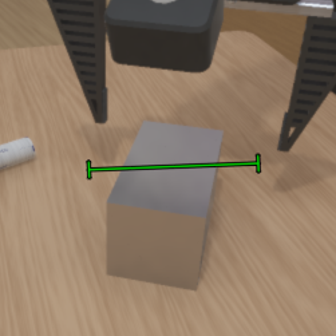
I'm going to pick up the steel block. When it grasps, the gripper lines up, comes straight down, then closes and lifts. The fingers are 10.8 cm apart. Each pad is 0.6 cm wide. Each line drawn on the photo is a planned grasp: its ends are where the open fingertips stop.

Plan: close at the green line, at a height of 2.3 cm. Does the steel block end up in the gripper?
No.
